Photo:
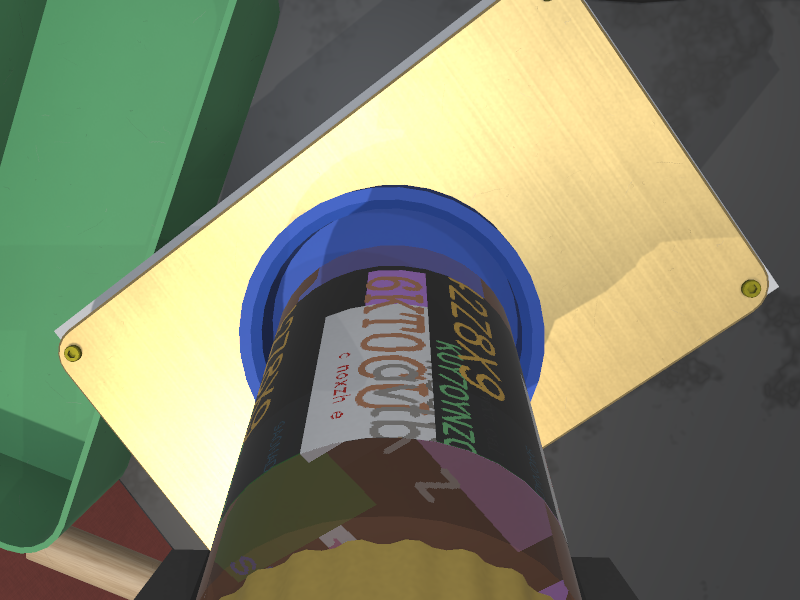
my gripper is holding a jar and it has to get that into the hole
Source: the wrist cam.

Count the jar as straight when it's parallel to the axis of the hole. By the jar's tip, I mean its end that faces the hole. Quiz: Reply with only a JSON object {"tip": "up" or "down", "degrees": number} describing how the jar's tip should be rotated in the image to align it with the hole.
{"tip": "down", "degrees": 17}
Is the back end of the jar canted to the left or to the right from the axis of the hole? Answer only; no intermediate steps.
right
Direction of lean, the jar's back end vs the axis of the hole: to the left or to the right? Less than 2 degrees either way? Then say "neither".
right
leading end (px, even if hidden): (394, 348)
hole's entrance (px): (389, 341)
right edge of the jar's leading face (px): (501, 347)
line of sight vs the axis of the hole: 14 degrees
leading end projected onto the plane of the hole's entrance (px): (396, 341)
